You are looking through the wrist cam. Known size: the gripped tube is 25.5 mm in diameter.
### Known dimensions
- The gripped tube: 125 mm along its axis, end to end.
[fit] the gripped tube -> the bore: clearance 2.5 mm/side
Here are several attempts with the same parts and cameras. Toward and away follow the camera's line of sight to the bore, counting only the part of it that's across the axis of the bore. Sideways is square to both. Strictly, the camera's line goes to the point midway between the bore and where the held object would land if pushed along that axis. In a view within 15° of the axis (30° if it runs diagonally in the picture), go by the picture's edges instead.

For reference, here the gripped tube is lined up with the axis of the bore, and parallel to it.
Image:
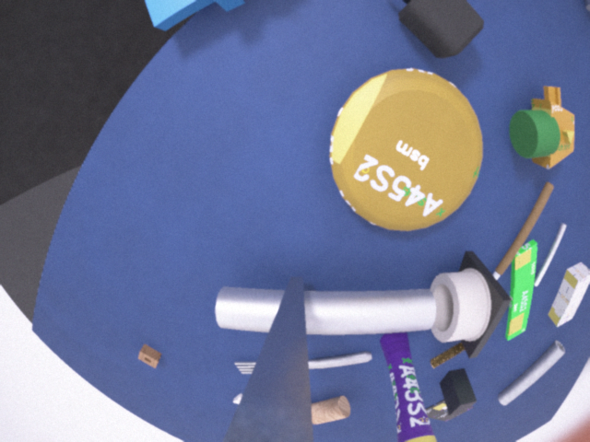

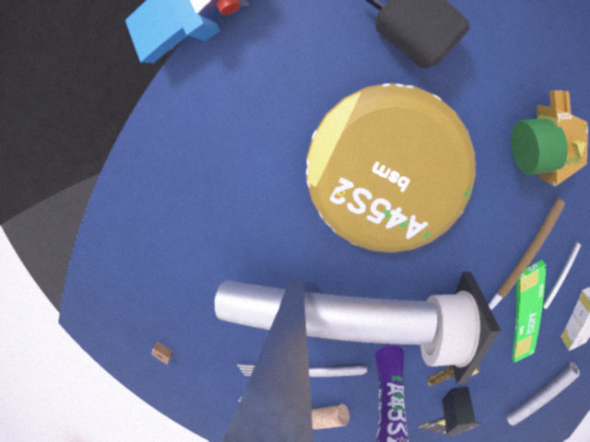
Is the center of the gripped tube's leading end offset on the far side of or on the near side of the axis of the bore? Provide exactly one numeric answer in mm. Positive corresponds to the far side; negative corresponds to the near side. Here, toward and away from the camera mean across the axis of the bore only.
-7.1
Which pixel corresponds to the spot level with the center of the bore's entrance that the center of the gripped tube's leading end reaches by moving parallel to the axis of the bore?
(434, 322)
